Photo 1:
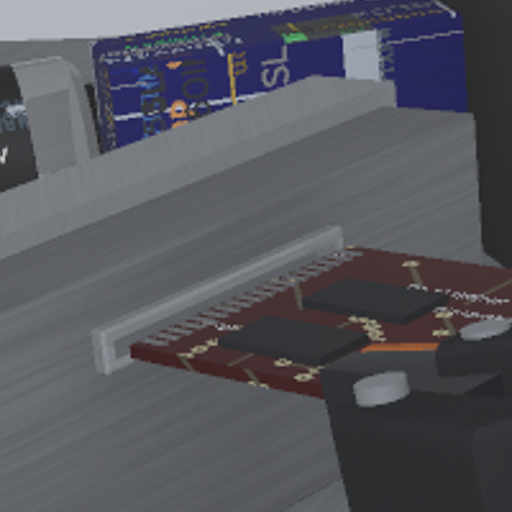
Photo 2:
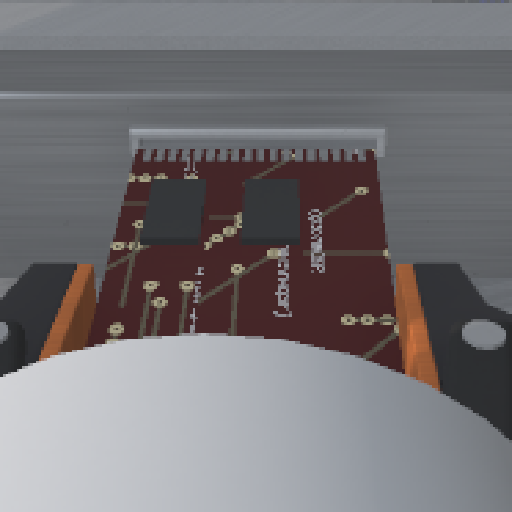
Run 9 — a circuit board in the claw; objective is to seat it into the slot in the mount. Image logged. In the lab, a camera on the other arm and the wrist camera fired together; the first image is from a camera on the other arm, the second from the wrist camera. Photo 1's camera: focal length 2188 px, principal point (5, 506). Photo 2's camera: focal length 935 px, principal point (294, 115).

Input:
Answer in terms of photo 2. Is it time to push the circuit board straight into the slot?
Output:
Yes. It's lined up and straight, so slide it straight in.

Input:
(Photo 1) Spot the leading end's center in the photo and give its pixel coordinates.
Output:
(243, 299)

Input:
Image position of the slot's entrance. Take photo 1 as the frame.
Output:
(231, 297)

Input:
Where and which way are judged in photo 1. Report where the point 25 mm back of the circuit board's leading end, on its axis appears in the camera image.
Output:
(416, 329)

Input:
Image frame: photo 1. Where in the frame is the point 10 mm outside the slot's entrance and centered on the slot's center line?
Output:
(296, 309)

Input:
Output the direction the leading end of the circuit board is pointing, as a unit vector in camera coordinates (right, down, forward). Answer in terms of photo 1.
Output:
[-0.67, -0.20, 0.71]

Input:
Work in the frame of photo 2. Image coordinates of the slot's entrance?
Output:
(258, 144)

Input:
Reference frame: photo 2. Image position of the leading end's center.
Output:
(256, 151)

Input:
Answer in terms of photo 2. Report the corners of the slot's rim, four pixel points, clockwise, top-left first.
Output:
(138, 139), (377, 139), (376, 150), (139, 150)

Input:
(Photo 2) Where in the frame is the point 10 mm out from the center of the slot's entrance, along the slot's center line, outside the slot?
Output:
(256, 180)

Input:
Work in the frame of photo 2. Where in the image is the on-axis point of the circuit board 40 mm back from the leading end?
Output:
(244, 329)

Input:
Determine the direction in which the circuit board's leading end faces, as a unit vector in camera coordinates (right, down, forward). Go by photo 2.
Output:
[0.00, -0.53, 0.85]

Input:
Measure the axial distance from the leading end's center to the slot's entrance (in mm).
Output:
2 mm

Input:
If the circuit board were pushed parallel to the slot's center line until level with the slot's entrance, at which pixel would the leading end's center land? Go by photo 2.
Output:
(256, 144)

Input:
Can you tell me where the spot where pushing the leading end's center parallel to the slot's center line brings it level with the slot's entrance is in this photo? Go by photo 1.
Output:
(229, 297)
